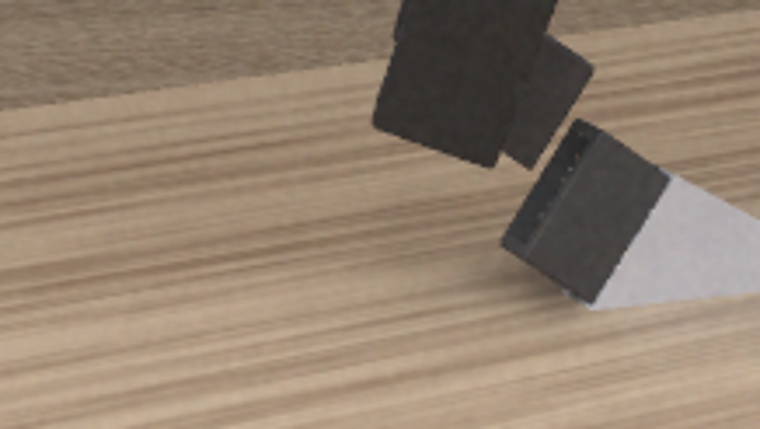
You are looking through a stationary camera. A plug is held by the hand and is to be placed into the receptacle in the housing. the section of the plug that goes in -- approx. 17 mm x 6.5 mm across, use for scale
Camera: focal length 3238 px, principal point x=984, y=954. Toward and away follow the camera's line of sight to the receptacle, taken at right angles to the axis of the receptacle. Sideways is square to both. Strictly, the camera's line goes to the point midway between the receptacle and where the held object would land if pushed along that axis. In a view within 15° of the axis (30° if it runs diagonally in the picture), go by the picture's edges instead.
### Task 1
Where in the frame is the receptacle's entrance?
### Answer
x=549, y=187

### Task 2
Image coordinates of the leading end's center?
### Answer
x=563, y=119

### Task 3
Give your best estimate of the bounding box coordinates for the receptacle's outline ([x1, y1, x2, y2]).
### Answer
[508, 130, 590, 244]

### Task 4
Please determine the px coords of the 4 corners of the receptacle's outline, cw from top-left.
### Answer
x=572, y=130, x=590, y=139, x=525, y=244, x=508, y=234

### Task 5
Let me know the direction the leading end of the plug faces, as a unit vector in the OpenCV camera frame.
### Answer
[0.81, 0.51, 0.29]

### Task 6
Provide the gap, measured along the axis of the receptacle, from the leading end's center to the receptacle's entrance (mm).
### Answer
2

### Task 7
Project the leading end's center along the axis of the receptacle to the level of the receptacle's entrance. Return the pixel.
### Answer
x=575, y=127

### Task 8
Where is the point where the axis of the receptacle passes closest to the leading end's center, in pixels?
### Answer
x=537, y=179

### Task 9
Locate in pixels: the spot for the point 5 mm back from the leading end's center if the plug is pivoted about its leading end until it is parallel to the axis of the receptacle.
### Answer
x=536, y=100

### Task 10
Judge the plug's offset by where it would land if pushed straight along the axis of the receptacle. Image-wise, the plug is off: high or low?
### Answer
High

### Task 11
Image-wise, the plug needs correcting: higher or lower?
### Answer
Lower

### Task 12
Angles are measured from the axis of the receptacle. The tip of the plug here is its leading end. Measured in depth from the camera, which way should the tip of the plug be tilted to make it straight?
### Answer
Away from the camera

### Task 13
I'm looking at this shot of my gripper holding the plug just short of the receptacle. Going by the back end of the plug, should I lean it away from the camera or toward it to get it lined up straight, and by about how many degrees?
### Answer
Toward the camera, 19°

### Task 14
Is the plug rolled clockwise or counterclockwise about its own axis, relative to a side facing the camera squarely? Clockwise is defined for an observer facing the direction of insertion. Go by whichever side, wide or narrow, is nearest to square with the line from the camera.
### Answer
clockwise

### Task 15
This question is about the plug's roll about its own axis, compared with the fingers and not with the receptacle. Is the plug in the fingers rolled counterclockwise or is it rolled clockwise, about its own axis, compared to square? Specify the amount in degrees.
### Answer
26° counterclockwise

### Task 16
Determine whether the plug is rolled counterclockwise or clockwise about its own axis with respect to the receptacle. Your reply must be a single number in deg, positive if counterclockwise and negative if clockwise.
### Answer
-11

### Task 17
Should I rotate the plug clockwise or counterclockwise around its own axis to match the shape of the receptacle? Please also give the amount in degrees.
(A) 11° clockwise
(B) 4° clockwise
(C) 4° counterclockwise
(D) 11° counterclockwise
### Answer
D
